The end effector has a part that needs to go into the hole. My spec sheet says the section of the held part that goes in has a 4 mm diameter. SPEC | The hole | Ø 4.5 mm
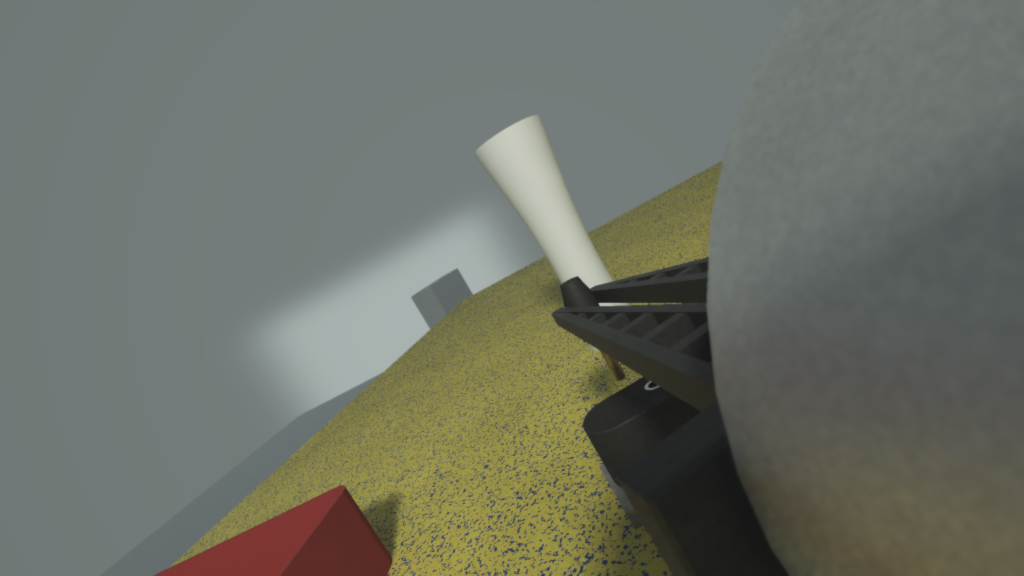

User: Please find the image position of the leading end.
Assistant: (621, 378)

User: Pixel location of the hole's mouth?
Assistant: (654, 383)

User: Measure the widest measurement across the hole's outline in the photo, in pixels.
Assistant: 14 px

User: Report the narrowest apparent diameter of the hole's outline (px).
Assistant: 6 px

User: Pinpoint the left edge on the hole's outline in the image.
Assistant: (648, 387)

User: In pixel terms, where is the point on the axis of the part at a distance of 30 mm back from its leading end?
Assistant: (581, 304)

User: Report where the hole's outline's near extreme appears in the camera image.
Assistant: (656, 386)

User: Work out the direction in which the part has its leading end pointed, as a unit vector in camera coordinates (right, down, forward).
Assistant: [0.48, 0.87, 0.11]

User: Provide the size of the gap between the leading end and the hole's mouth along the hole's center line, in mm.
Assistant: 1.9 mm

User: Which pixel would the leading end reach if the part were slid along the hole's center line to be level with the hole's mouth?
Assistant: (623, 383)

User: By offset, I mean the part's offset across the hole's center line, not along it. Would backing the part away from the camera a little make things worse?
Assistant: Yes

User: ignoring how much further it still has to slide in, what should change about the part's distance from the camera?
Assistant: make it closer

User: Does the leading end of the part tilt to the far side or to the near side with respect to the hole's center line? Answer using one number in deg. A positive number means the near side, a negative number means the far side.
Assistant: 1

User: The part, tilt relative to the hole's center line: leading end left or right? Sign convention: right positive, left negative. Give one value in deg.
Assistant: -1
